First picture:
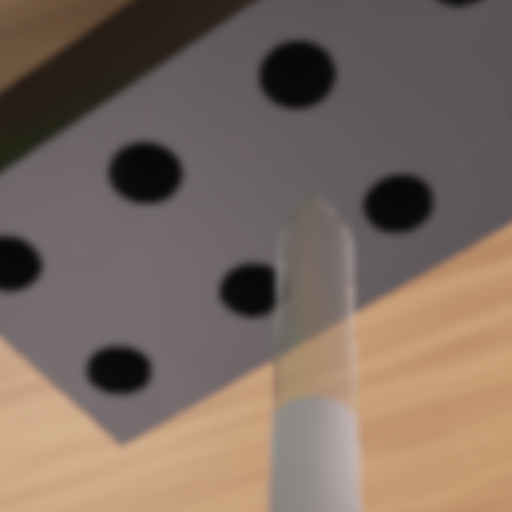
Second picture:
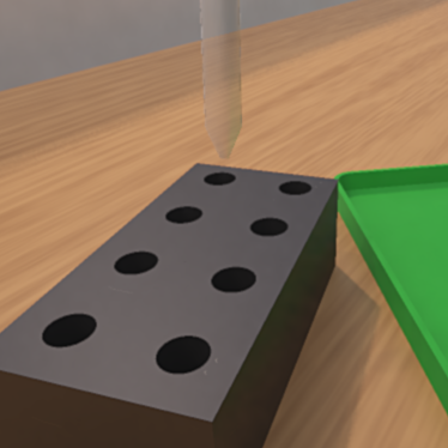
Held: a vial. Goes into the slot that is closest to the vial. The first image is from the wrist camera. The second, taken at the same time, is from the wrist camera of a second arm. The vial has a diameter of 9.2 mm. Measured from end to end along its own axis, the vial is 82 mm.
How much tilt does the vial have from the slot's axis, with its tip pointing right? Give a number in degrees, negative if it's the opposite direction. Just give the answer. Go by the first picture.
+4.9
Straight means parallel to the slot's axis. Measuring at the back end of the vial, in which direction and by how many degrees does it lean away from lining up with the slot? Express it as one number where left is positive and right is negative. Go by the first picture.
+4.9°
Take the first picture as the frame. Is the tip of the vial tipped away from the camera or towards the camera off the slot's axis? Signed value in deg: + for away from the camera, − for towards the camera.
-3.2
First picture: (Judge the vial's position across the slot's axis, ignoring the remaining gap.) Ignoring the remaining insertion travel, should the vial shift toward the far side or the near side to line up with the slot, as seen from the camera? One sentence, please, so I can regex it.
It should shift toward the near side.
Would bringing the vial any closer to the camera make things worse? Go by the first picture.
No
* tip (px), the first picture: (315,201)
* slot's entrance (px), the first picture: (297,75)
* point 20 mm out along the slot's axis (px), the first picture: (305,135)
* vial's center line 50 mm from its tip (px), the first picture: (314,490)
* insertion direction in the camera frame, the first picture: [-0.06, -0.54, 0.84]
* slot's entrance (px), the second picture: (233,279)
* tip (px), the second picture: (224,157)
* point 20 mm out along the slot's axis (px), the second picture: (230,217)
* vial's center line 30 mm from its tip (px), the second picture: (220,37)
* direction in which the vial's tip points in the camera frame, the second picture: [-0.01, 0.95, 0.32]
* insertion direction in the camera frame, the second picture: [0.00, 0.91, 0.41]
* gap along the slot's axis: 36.9 mm
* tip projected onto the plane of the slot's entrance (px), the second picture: (231,278)
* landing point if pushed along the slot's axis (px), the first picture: (297,79)
